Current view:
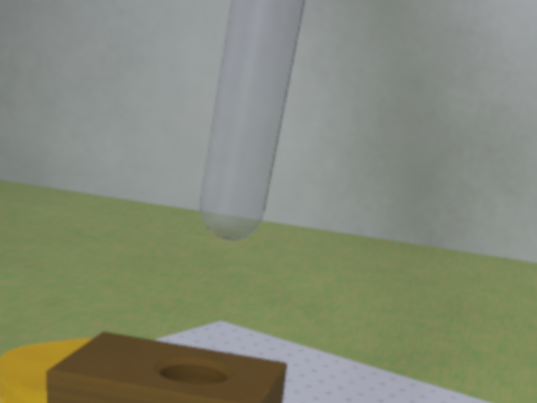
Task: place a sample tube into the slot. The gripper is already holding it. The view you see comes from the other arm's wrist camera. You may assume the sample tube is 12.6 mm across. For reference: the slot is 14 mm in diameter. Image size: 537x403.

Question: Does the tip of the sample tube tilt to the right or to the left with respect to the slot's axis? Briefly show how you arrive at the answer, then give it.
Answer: Tip at [226, 238]
30 mm back along its center line: [256, 67]
If it were straight, that would be at [240, 65]
The difference has a component of 16.1 px to the right
At about 5.61 px/mm, that's 16.1 / 5.61 = 2.9 mm
Its rear end leans asin(2.9 / 30) = 6° that way, so its tip points to the left
=> Left

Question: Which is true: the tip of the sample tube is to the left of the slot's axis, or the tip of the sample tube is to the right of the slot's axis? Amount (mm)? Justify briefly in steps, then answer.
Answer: Tip at [226, 238], slot at [193, 369]
Gap along the axis ≈ 26.0 mm
Pushed straight in, it lands at [215, 367]
Its miss has a component of 21.9 px to the right
Scale that way ≈ 4.84 px/mm
Offset = 21.9 / 4.84 = 4.5 mm
=> Right, 4.5 mm

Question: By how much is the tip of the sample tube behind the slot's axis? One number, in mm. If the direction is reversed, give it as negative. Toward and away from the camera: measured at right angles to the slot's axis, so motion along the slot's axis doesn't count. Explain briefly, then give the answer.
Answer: Tip at [226, 238], slot at [193, 369]
Gap along the axis ≈ 26.0 mm
Pushed straight in, it lands at [215, 367]
Its miss has a component of 4.5 px away from the viewer
Scale that way ≈ 1.59 px/mm
Offset = 4.5 / 1.59 = 2.8 mm
=> 2.8
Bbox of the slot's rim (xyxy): [159, 358, 227, 381]
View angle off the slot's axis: 71°
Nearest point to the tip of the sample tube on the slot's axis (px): [202, 239]
